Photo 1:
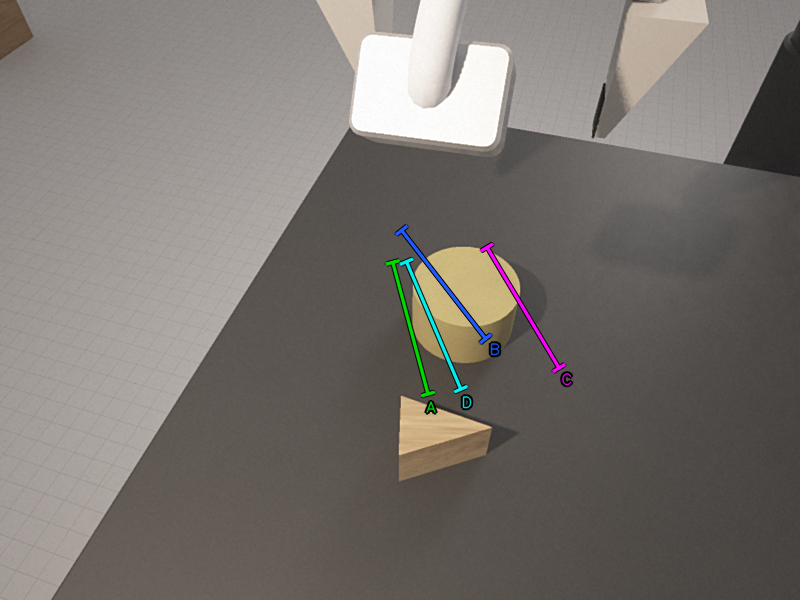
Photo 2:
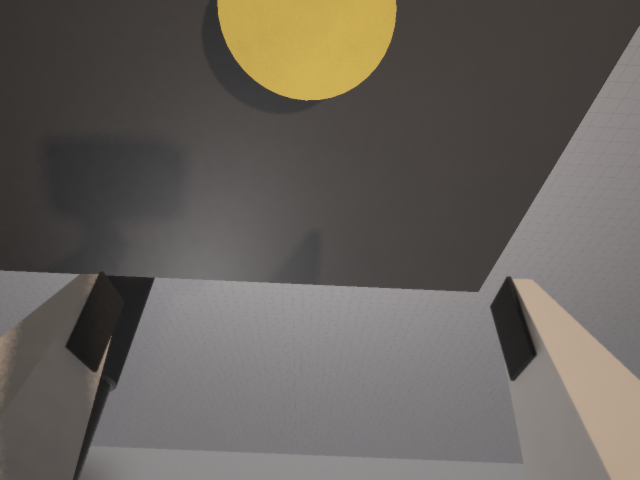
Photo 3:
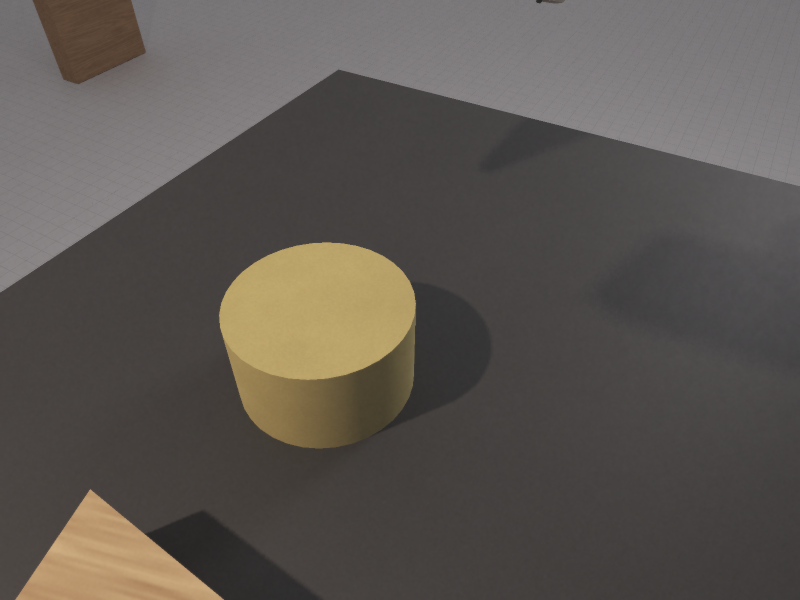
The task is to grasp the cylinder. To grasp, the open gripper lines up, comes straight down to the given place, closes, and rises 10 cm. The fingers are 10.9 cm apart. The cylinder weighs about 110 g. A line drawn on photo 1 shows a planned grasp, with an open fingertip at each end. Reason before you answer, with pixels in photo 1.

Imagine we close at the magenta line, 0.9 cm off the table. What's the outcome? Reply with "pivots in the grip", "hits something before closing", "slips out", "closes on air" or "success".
Open fingertips: (487, 247) and (559, 367)
Way in: clear.
The fingers overlap it by 2.8 cm from their tips.
They meet a corner or a slope.
That's too steep for friction to hold.
Answer: slips out
